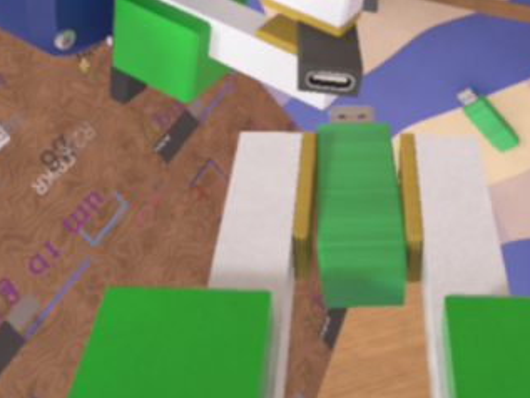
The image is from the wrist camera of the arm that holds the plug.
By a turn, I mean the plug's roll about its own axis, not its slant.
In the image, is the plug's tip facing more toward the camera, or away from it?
Away
